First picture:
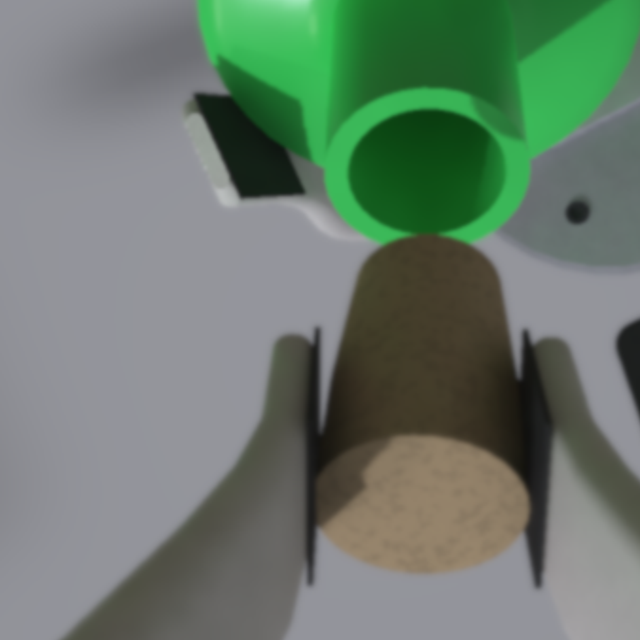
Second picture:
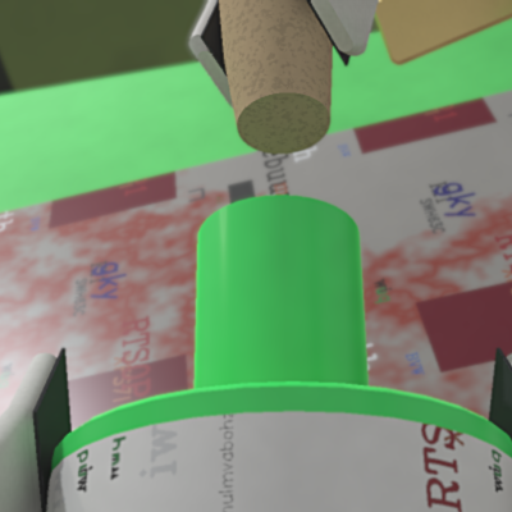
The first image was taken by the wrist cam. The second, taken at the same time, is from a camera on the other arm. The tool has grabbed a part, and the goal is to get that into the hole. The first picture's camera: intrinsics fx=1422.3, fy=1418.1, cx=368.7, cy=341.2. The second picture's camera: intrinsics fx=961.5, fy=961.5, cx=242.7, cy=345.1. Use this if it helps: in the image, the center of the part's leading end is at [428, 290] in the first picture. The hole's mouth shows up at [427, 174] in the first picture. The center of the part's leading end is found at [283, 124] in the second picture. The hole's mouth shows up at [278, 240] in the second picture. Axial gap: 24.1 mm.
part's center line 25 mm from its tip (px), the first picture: [421, 467]
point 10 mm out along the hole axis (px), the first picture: [428, 227]
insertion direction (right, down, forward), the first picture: [0.01, -0.70, 0.71]
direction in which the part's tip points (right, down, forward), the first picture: [0.06, -0.70, 0.71]
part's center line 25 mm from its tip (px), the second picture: [275, 14]
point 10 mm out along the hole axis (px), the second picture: [277, 185]
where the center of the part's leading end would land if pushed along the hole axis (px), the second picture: [286, 249]
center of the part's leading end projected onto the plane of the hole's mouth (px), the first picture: [423, 153]

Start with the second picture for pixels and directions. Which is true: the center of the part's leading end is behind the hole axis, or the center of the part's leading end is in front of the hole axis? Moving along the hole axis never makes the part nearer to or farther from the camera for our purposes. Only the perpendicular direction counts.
behind

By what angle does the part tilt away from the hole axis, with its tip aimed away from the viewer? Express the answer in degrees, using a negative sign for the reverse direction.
-2

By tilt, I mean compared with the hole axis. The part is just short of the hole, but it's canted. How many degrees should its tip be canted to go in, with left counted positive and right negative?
+2°

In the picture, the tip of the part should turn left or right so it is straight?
left

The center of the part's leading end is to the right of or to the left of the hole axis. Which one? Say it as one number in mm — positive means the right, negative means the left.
1
